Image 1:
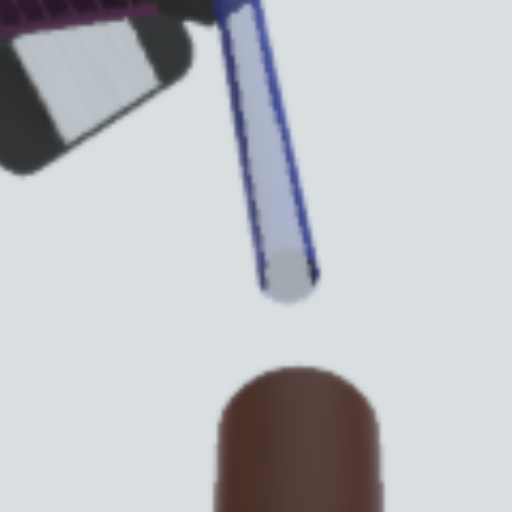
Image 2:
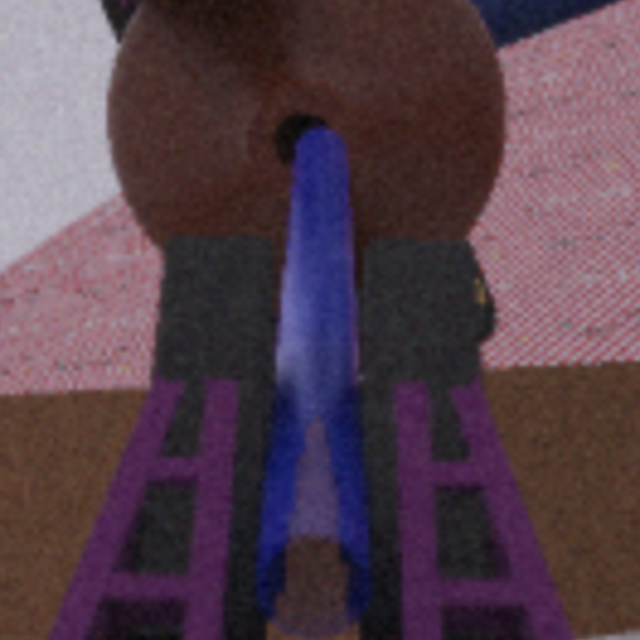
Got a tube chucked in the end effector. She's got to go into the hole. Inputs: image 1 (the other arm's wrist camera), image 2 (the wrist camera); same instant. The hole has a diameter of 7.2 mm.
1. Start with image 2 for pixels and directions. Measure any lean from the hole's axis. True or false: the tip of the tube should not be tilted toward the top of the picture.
True
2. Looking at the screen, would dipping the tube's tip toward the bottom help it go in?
Yes
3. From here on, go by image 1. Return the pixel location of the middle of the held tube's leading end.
[288, 275]
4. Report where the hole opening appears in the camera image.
[298, 438]
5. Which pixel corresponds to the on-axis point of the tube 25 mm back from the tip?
[269, 172]
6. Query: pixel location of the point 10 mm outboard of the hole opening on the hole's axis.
[298, 378]
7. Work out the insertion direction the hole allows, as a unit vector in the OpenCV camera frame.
[0.00, 0.62, -0.78]
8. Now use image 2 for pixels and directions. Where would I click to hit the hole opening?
[303, 142]
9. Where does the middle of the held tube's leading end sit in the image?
[321, 154]
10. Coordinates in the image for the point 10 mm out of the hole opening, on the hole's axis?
[302, 146]
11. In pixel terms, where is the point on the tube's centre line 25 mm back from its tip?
[320, 189]
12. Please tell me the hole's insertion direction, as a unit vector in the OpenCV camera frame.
[0.00, -0.18, 0.98]
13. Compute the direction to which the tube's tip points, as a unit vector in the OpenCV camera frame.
[0.00, -0.27, 0.96]
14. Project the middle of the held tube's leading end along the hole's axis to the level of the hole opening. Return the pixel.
[321, 142]
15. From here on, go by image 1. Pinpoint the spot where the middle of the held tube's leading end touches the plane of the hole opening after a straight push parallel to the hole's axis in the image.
[287, 417]
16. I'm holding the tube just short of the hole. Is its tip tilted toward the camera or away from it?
Toward the camera.
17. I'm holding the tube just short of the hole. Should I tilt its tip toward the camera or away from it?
Away from the camera.
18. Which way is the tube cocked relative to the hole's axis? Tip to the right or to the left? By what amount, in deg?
5° right
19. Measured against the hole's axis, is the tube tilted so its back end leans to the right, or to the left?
left
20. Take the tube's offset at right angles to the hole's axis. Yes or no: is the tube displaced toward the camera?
Yes
